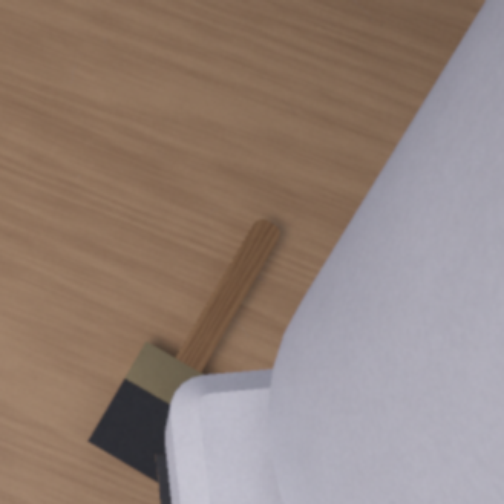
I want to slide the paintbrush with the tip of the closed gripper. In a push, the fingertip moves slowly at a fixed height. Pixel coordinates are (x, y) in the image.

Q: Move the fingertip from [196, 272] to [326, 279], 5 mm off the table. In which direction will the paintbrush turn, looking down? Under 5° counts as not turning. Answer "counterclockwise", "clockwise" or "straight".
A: clockwise

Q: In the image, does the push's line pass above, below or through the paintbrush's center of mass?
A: Above it

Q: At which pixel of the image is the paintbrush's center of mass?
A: [183, 373]

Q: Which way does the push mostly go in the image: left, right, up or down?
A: right
